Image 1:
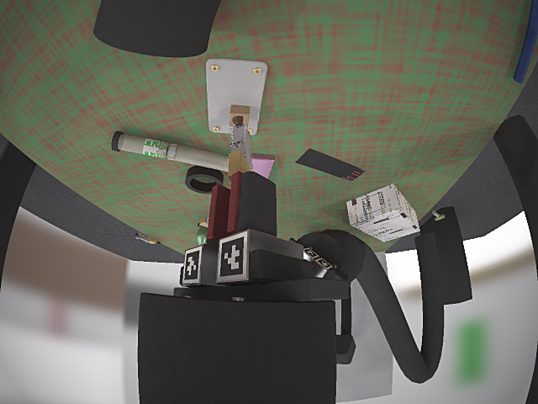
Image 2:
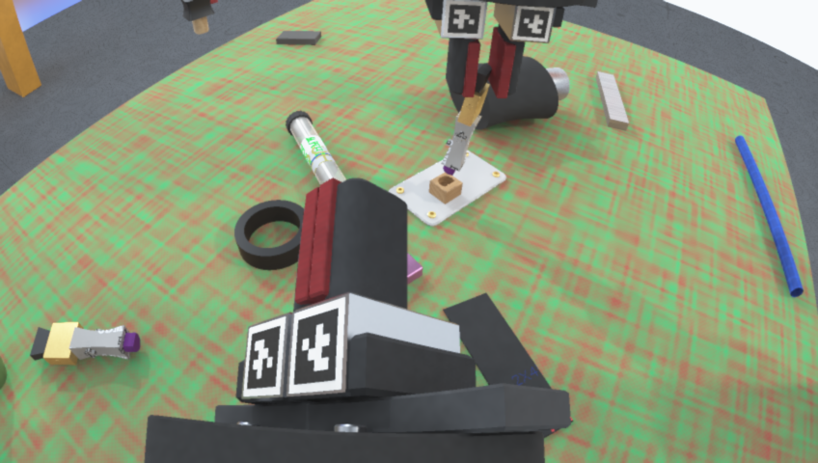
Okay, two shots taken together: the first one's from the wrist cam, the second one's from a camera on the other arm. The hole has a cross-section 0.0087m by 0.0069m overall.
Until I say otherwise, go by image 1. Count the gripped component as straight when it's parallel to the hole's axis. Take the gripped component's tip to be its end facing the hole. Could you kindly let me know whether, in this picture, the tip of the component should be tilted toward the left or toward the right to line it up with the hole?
The tip should be tilted toward the right.
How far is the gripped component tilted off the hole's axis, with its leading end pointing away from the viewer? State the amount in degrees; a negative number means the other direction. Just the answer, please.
10
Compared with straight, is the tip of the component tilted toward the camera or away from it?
The tip is tilted 10° away from the camera.
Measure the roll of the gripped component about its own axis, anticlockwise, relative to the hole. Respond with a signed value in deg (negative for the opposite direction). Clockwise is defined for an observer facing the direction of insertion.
25
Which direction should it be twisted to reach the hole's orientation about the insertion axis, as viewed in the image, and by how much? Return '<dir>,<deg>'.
clockwise,25
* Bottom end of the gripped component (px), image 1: (240, 128)
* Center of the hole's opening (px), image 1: (239, 120)
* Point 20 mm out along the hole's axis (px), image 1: (236, 143)
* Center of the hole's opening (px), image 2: (446, 181)
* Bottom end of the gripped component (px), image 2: (450, 170)
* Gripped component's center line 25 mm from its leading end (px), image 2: (464, 129)
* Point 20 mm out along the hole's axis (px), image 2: (450, 150)
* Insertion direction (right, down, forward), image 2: [-0.04, 0.69, 0.72]
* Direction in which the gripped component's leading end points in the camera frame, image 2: [-0.22, 0.72, 0.66]
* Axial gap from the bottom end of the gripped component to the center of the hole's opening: 7.6 mm
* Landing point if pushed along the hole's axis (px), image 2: (449, 181)
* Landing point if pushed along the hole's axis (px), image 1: (241, 120)
